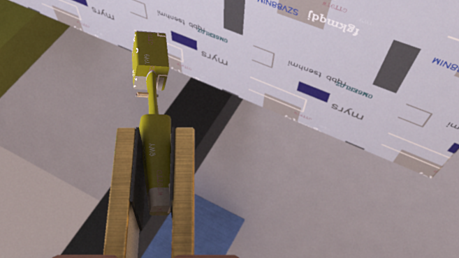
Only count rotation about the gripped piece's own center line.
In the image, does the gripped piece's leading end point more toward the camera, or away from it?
Away
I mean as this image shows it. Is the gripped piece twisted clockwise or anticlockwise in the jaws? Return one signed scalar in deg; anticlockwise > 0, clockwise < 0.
-13
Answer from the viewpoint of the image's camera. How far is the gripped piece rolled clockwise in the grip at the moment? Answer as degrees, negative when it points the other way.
+13
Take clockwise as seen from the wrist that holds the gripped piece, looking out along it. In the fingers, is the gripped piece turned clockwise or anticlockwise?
Clockwise
